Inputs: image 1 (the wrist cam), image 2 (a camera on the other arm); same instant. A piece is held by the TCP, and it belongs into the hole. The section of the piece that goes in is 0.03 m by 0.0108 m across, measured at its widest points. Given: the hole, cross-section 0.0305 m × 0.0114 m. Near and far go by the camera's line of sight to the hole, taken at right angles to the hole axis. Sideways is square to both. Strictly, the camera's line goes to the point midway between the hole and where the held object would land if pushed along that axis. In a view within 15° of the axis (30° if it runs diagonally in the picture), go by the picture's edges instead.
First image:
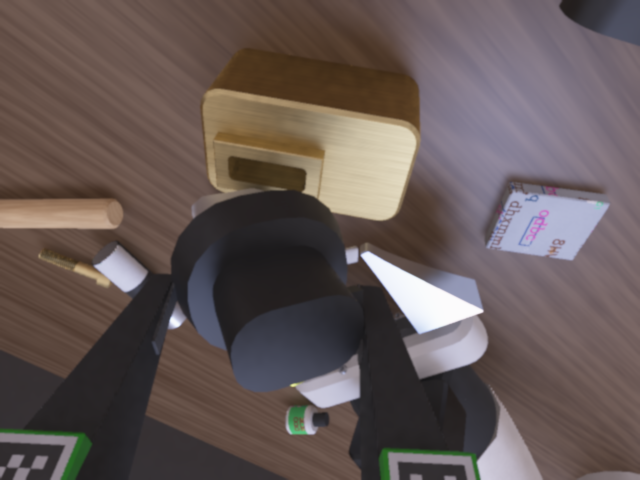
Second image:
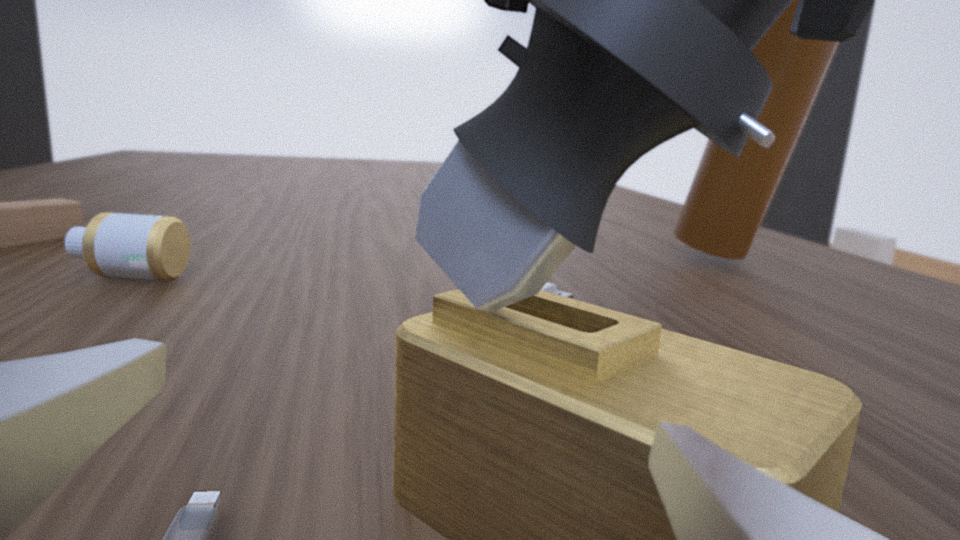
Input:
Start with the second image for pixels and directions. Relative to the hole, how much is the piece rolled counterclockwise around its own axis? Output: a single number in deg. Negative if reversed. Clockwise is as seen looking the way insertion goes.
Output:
5
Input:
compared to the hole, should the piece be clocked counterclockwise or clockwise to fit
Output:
clockwise
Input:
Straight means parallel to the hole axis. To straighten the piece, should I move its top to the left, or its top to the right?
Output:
Top to the left
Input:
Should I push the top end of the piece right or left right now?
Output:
Left
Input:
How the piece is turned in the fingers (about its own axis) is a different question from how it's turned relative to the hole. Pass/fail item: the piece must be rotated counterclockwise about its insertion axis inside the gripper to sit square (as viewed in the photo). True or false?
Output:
False
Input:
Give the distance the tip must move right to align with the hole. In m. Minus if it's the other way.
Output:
0.0179
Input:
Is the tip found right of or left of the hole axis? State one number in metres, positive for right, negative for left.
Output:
-0.0179
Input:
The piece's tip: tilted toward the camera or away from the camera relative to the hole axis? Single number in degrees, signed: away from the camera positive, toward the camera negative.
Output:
8
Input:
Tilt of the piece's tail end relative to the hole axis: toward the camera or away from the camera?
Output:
toward
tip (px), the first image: [228, 201]
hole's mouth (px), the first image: [266, 174]
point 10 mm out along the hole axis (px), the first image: [260, 190]
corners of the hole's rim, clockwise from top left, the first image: [227, 155], [307, 169], [304, 193], [228, 179]
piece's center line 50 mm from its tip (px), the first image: [263, 269]
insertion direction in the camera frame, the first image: [0.15, -0.69, 0.71]
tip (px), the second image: [455, 272]
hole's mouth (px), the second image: [542, 308]
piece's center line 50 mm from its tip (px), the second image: [616, 57]
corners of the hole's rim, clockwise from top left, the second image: [468, 295], [504, 286], [623, 321], [590, 334]
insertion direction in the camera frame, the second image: [-0.05, 0.97, 0.24]
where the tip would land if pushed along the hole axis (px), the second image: [454, 302]
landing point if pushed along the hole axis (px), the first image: [233, 191]
